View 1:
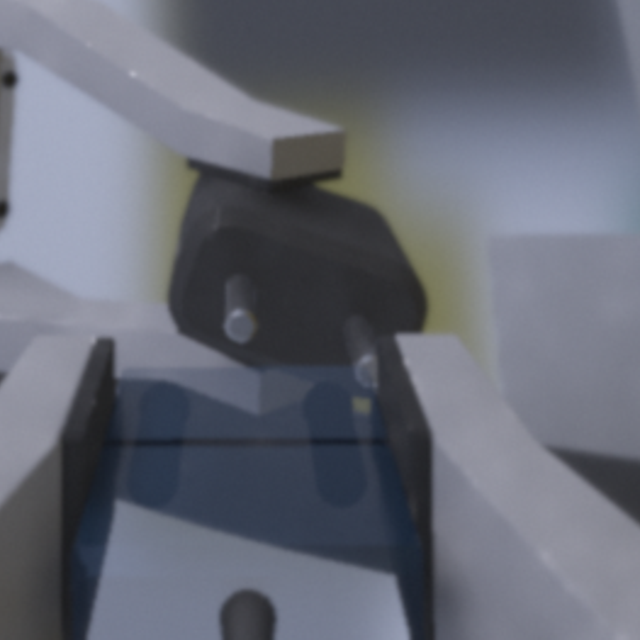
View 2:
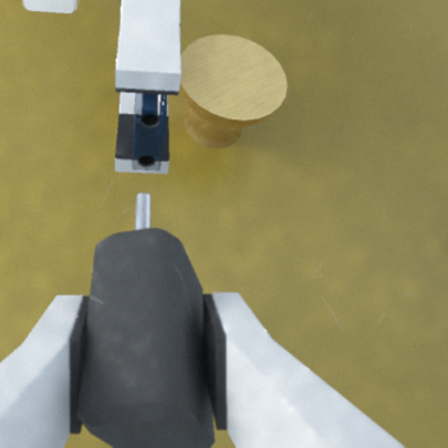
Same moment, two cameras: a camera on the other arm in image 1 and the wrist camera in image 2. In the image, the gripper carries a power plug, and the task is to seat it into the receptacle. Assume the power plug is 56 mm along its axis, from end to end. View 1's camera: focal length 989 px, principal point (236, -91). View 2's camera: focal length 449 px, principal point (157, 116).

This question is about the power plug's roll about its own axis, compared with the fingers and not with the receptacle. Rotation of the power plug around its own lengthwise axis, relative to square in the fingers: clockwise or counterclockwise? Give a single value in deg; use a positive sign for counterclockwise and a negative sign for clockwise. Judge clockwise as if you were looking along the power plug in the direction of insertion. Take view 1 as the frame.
+16

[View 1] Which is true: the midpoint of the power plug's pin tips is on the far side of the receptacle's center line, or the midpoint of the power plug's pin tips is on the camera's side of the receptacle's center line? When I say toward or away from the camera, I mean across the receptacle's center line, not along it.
Far side

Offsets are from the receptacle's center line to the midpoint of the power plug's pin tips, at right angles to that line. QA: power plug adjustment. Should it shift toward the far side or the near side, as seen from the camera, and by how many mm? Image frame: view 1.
Near side, 3 mm

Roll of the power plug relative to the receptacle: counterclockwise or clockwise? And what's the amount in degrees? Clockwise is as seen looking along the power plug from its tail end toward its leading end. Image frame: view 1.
20° counterclockwise

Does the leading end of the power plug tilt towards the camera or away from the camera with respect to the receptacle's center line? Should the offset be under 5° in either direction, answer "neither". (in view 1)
neither

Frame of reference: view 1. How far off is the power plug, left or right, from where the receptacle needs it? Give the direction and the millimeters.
8 mm right
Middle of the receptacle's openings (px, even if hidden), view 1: (246, 407)
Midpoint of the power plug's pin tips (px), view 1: (306, 350)
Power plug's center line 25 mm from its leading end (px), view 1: (295, 287)
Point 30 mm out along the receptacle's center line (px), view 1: (245, 310)
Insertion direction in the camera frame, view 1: [-0.01, -0.03, -1.00]
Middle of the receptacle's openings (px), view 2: (148, 142)
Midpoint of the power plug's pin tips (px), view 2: (152, 214)
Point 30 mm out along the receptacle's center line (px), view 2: (146, 224)
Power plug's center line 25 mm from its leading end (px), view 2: (152, 298)
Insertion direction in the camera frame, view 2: [0.00, -0.70, 0.72]
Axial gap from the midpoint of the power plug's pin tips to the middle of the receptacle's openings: 21 mm
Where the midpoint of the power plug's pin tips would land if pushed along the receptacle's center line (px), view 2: (153, 159)
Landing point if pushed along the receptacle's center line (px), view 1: (318, 426)
